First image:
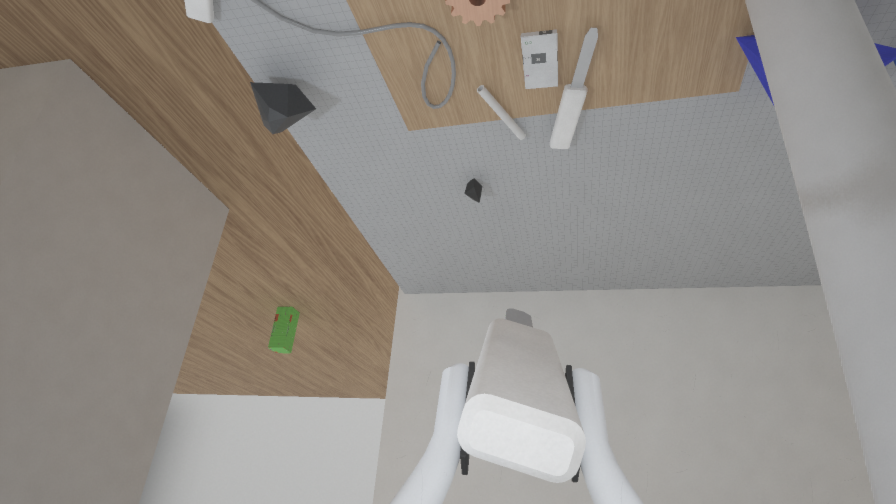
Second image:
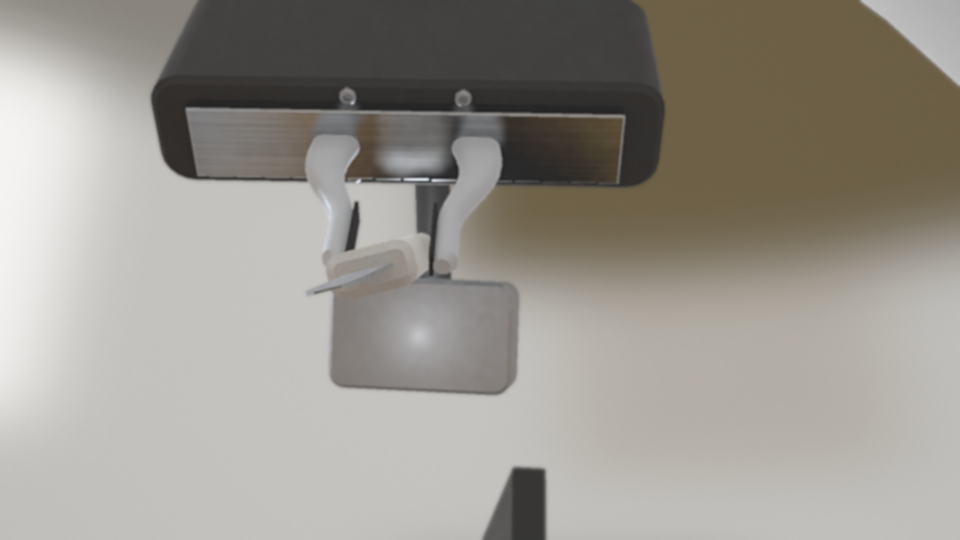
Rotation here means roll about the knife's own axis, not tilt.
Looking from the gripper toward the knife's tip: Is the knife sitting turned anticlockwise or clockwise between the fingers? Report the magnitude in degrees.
15.3° clockwise

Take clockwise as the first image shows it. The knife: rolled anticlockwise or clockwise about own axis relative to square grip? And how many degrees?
15.3° clockwise

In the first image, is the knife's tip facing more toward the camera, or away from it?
Away

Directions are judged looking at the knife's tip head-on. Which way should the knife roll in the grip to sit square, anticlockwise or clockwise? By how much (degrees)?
15.3° clockwise

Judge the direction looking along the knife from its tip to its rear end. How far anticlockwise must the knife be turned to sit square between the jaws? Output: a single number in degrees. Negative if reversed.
-15.3
